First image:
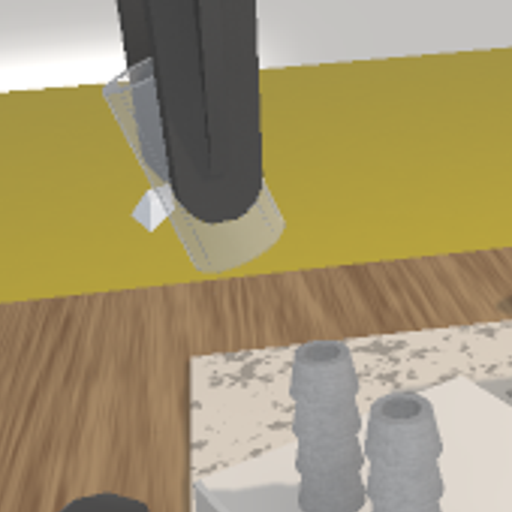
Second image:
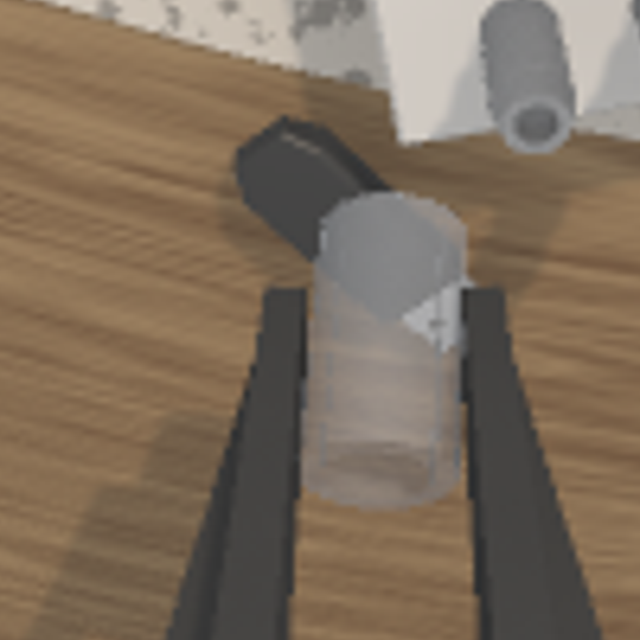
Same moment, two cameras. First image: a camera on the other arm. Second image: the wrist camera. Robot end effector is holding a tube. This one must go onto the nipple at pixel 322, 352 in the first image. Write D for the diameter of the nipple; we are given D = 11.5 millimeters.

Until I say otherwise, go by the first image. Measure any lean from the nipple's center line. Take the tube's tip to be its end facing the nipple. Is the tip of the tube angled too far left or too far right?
Too far right

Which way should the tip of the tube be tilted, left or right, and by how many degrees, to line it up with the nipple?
Left, 20 degrees

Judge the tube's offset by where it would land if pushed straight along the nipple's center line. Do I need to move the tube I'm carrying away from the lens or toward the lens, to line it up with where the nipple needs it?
I need to move it toward the lens.

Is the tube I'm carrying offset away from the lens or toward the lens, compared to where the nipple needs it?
It's offset away from the lens.

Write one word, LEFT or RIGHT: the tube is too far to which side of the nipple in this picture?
LEFT

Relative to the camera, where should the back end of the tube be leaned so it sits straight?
Away from the camera

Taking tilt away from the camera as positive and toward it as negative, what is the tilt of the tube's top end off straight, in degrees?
-3°
